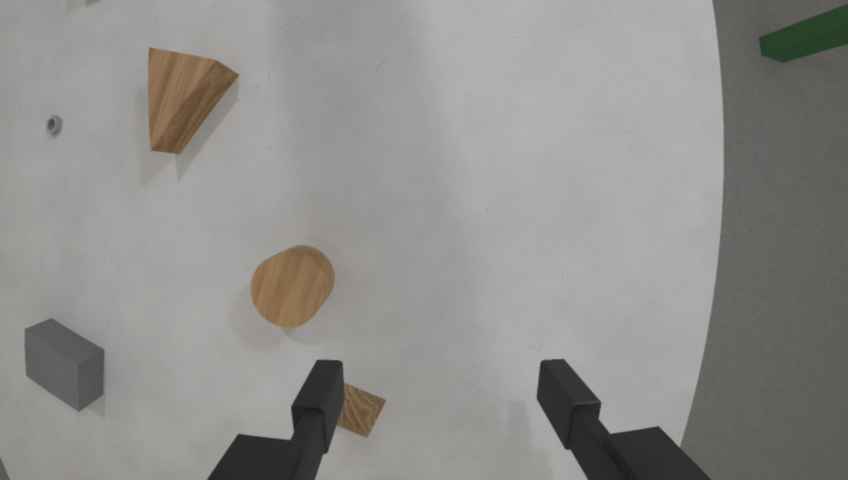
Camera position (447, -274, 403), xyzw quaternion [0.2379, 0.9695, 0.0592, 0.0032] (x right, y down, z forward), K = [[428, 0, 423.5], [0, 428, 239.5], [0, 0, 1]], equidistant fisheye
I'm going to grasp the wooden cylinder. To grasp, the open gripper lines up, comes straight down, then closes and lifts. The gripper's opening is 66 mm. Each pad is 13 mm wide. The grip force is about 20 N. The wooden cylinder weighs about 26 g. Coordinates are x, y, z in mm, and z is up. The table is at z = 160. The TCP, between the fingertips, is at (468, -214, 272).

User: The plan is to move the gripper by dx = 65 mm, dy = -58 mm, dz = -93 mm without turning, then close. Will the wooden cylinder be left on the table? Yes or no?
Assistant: No

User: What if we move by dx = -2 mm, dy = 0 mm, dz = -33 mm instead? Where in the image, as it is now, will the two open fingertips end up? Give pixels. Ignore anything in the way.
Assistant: (359, 345) and (520, 345)

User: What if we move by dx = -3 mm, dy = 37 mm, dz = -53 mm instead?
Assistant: (405, 393) and (541, 390)

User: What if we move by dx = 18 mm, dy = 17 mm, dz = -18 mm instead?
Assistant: (335, 414) and (502, 414)

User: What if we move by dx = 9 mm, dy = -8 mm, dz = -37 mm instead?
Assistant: (329, 336) and (486, 338)
